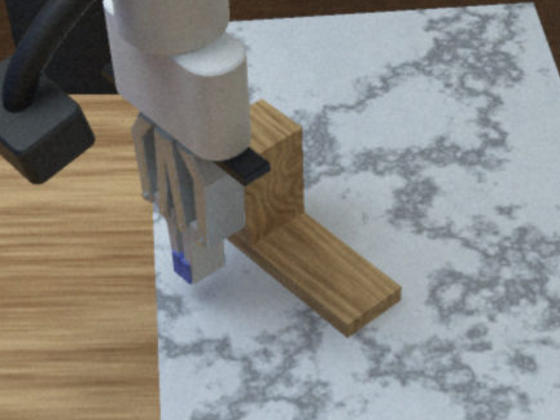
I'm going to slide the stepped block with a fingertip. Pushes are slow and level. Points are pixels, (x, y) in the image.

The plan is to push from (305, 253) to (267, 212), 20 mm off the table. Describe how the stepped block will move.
It slides along with almost no turn.
